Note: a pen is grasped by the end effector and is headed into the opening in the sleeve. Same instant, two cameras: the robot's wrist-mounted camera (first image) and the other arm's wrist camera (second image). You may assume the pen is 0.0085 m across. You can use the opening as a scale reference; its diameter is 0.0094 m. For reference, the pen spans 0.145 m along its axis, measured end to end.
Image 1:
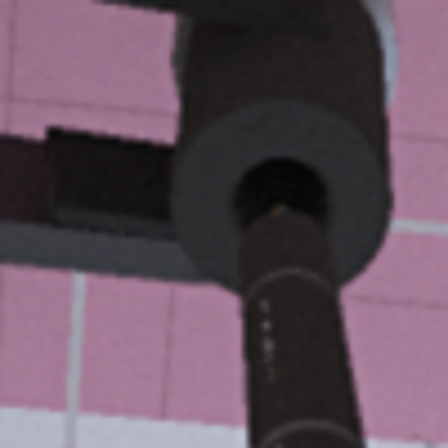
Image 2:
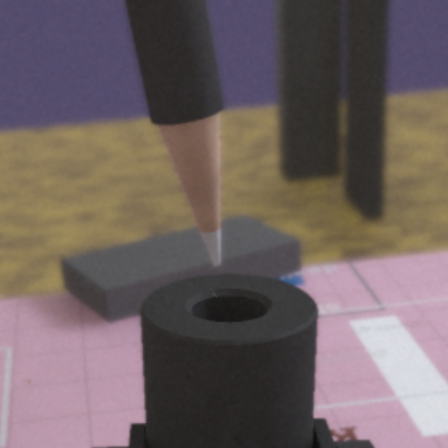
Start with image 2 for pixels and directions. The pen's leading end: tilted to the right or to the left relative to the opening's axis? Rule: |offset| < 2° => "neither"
right
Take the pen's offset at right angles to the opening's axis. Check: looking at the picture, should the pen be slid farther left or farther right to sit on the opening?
Farther right
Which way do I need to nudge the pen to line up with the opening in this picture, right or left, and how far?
Right, 1.4 mm
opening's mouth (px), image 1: (281, 204)
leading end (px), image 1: (279, 211)
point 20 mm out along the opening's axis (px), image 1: (279, 290)
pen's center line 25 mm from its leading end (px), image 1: (287, 278)
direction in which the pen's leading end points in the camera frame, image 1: [-0.05, -0.40, 0.92]
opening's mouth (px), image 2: (229, 304)
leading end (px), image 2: (217, 264)
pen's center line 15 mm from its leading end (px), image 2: (192, 140)
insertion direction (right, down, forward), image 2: [0.01, 0.86, 0.51]
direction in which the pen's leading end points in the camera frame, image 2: [0.18, 0.85, 0.50]
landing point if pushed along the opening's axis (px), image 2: (217, 306)
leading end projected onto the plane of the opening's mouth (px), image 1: (280, 190)
